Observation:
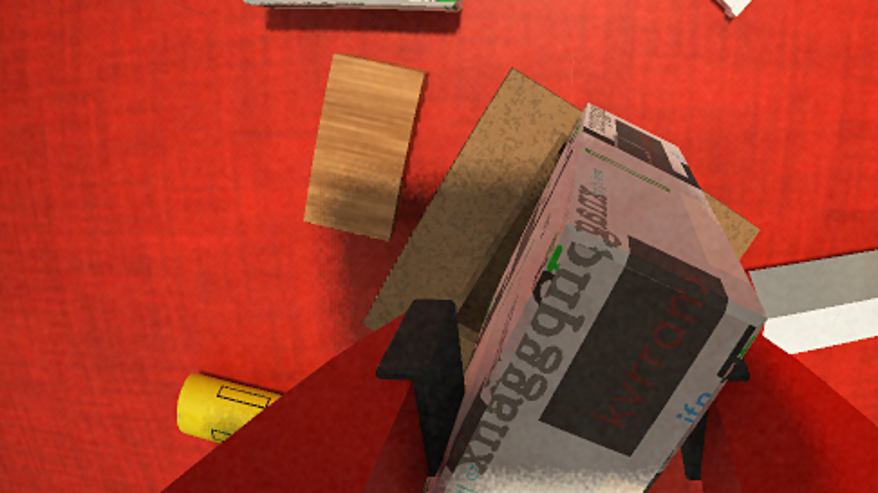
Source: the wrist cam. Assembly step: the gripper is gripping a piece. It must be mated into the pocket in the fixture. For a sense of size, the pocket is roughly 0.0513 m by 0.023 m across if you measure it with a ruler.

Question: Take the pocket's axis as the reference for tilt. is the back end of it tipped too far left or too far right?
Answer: left

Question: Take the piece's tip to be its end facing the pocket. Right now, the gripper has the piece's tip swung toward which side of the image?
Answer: Right

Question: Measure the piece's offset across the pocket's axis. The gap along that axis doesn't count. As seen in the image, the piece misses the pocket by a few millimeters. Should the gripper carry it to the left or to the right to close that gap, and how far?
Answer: To the left, 10 mm

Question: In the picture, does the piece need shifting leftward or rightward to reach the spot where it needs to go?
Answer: It needs shifting leftward.

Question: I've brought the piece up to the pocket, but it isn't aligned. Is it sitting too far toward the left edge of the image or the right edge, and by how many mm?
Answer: The right edge, 10 mm

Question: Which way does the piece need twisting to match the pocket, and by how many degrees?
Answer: Clockwise, 7.1°

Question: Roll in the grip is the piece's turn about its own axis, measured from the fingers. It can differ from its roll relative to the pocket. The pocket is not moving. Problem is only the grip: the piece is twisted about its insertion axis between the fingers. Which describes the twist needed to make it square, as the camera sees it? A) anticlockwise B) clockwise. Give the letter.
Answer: A

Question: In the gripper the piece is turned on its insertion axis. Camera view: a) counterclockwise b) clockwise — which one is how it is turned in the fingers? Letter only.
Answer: b

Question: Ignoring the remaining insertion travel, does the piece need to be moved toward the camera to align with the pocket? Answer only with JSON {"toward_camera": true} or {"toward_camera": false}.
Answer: {"toward_camera": false}

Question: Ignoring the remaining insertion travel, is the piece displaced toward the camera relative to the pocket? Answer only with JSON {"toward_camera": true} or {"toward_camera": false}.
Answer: {"toward_camera": true}
